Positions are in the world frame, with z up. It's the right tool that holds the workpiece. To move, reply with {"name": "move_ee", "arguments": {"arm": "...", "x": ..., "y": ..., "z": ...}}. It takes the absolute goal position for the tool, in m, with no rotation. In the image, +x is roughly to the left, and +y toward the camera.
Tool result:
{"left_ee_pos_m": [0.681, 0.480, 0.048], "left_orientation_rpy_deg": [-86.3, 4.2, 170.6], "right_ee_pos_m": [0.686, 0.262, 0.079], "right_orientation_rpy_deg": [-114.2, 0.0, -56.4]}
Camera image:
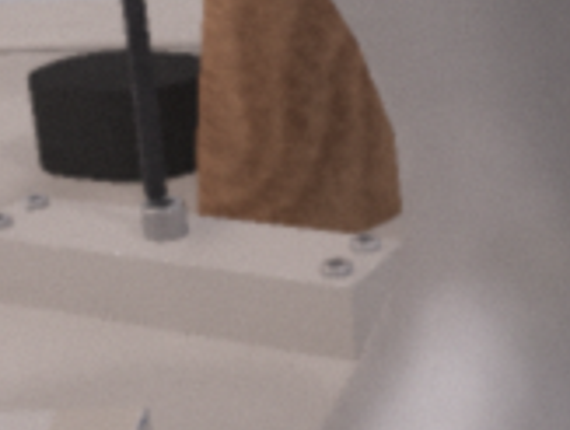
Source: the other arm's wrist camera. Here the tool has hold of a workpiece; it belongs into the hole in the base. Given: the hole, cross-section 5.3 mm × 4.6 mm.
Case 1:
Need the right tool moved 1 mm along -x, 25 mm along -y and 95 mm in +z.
{"name": "move_ee", "arguments": {"arm": "right", "x": 0.685, "y": 0.237, "z": 0.174}}
